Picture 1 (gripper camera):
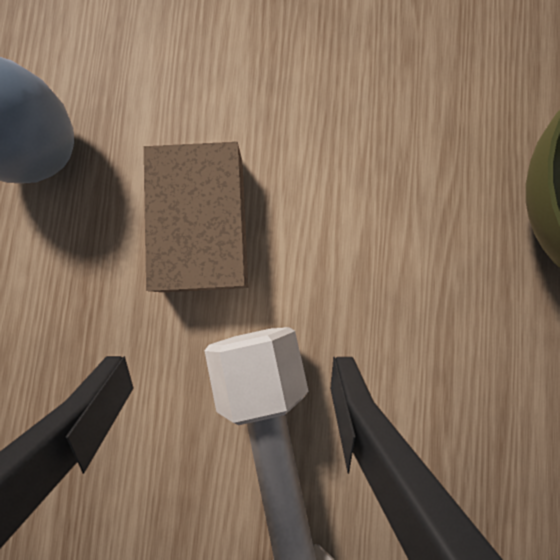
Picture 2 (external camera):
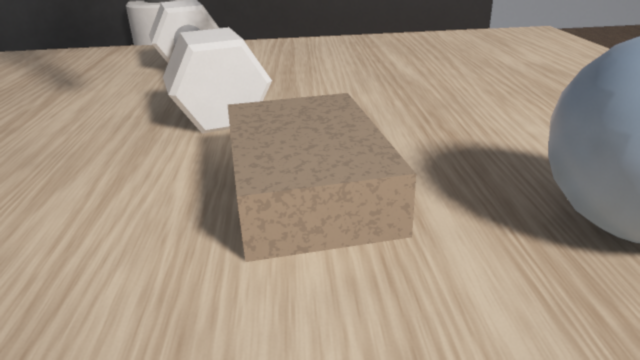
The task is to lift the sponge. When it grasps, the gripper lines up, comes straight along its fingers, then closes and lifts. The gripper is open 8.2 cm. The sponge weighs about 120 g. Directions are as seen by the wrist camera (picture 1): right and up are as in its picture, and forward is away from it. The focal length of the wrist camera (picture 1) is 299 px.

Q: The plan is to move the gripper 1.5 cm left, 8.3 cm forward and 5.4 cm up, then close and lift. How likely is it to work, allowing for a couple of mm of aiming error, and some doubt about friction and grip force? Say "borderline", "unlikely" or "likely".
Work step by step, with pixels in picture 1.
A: Open fingertips: (168, 256) and (288, 256)
Their height above the table: 1.1 cm
Way in: a finger hits the sponge at (154, 281).
Answer: unlikely

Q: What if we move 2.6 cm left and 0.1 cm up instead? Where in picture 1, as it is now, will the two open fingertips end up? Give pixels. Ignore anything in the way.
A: (66, 369) and (268, 370)
